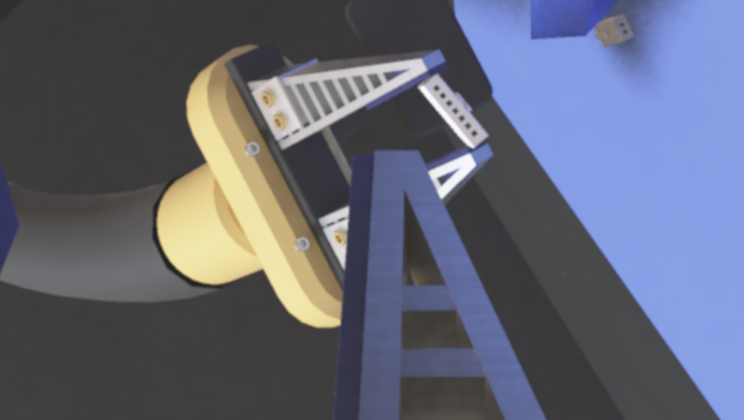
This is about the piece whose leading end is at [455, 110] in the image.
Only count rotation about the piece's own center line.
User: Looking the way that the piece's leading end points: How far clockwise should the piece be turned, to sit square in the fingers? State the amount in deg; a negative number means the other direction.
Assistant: -13
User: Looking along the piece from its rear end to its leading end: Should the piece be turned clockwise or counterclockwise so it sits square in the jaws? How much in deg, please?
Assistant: Counterclockwise, 13°
